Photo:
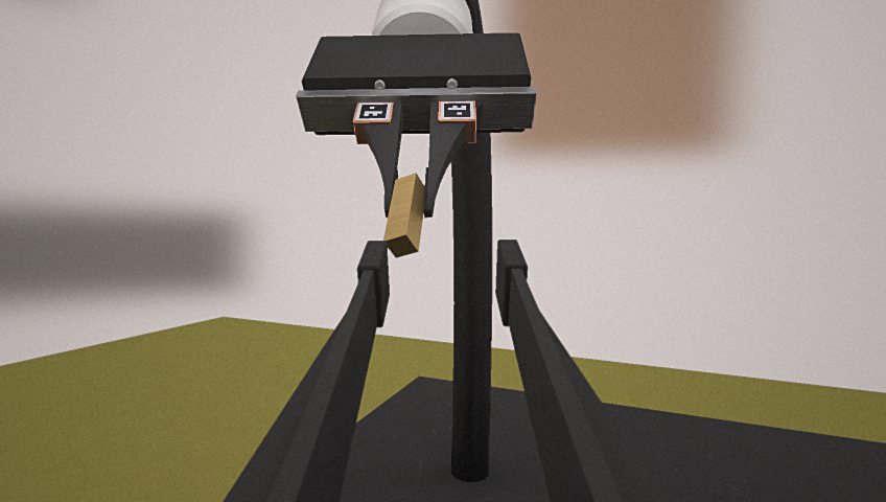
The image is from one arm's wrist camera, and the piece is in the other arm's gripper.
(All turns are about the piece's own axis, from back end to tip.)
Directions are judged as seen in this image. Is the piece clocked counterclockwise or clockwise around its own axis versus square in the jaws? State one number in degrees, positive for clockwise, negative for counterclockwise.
-24

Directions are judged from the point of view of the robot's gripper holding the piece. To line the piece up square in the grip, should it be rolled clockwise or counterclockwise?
counterclockwise
